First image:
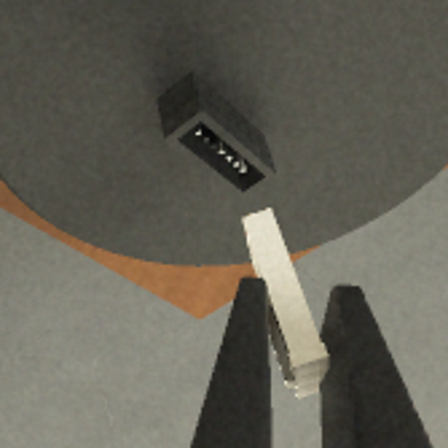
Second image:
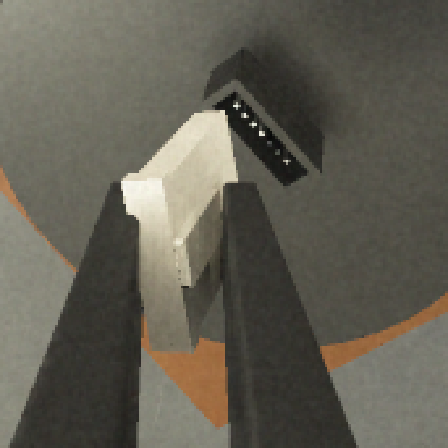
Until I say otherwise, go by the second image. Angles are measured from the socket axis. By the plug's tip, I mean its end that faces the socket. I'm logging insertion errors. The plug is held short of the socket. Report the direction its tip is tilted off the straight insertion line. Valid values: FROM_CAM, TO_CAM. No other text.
FROM_CAM
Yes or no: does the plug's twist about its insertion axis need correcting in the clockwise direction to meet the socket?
No
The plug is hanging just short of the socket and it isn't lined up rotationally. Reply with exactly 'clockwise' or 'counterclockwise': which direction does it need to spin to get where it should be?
counterclockwise
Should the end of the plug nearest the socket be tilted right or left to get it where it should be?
left
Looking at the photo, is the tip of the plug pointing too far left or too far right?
It's pointing too far right.
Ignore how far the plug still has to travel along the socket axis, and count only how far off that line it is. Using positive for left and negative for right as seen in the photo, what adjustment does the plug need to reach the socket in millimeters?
-4.4 mm
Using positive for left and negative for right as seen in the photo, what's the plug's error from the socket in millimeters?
+4.4 mm
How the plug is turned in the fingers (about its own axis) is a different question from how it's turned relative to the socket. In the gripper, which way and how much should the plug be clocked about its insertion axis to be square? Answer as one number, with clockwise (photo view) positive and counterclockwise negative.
11°
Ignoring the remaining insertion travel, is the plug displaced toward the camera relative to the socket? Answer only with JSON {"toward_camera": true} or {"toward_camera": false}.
{"toward_camera": true}
